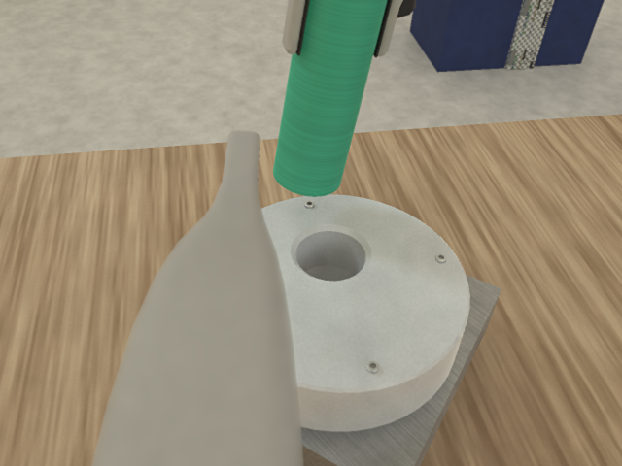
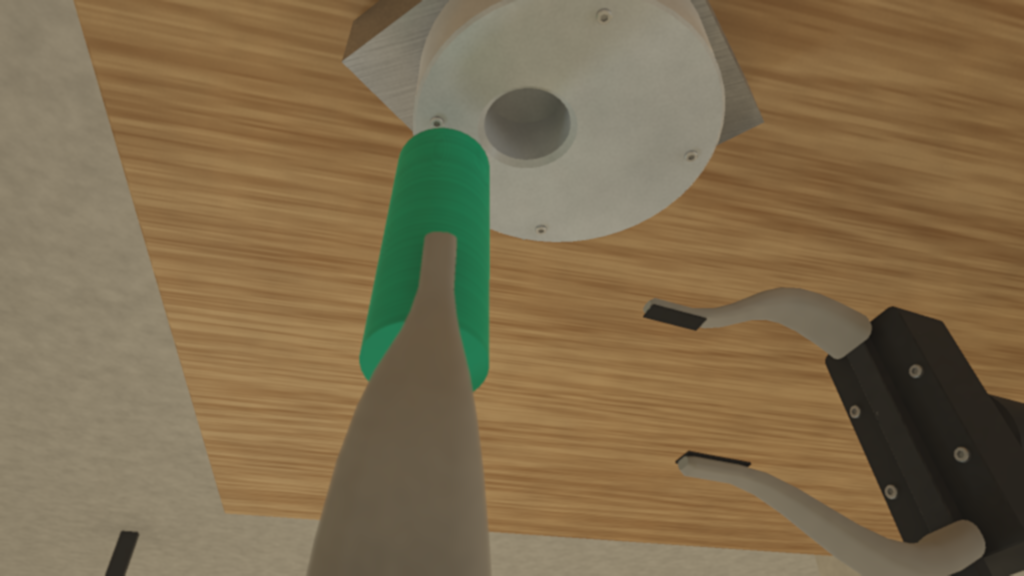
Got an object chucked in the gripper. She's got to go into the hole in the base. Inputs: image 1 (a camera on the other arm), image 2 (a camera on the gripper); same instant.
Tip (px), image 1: (307, 175)
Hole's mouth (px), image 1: (331, 251)
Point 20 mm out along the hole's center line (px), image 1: (334, 213)
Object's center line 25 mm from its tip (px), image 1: (318, 122)
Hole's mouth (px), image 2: (527, 129)
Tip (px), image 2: (444, 168)
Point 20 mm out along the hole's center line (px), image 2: (529, 170)
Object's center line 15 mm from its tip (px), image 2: (441, 197)
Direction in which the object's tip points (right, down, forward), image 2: [-0.02, -0.68, 0.73]
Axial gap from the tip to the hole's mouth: 1.92 cm
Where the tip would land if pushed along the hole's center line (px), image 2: (447, 129)
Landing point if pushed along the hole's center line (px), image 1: (305, 211)
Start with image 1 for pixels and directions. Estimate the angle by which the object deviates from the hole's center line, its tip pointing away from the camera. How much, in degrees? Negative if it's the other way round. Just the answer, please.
-3
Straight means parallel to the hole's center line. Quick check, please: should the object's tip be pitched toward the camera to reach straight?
No
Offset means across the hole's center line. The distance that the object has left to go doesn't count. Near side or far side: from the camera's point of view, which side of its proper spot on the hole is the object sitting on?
Far side
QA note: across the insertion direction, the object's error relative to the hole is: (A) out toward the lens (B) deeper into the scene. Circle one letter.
B
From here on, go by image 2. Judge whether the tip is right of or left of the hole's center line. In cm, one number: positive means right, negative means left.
-2.58
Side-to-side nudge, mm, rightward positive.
25.8 mm
